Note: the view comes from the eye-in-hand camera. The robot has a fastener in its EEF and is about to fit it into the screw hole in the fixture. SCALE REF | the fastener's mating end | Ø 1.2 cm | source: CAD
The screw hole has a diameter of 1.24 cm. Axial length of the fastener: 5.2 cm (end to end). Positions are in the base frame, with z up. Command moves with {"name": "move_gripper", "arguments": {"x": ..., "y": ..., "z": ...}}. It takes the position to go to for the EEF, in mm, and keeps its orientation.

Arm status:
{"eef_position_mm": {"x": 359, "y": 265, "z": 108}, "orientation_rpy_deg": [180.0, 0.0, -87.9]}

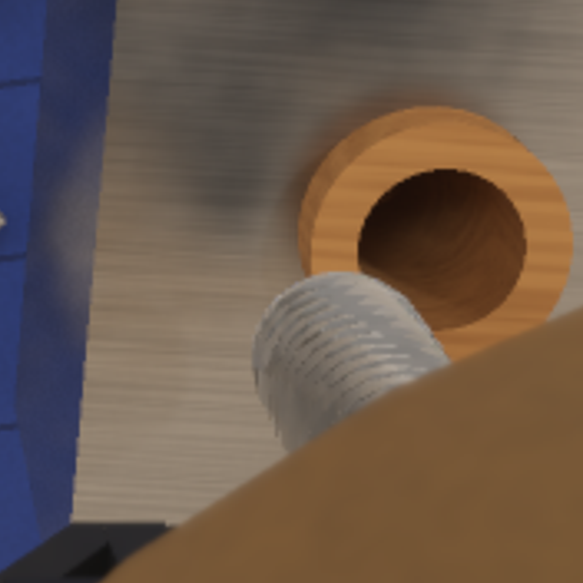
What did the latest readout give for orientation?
[180.0, 0.0, -87.9]

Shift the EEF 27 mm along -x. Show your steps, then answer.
Now at {"x": 359, "y": 265, "z": 108}
Move by {"x": -27, "y": 0, "z": 0}
x: 359 - 27 = 332
y: 265 + 0 = 265
z: 108 + 0 = 108
So: {"name": "move_gripper", "arguments": {"x": 332, "y": 265, "z": 108}}
